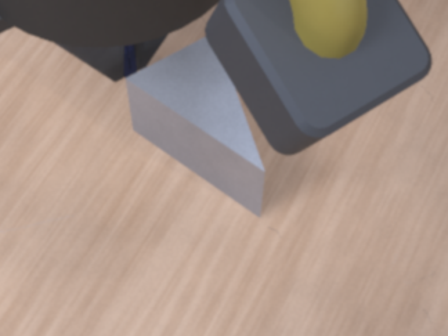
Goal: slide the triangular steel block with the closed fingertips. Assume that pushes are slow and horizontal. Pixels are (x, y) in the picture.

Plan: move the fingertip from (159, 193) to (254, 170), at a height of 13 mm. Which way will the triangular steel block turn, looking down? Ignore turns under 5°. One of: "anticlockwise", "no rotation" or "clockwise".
anticlockwise
